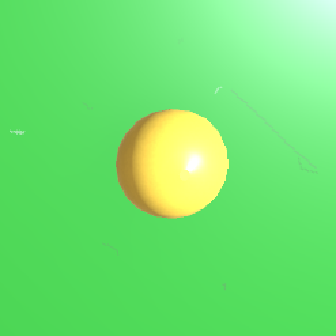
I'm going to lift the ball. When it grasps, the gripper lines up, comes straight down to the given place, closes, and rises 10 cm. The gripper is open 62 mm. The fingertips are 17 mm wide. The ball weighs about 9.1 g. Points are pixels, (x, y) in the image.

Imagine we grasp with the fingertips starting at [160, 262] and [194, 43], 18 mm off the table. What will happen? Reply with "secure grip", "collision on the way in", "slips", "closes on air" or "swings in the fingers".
secure grip
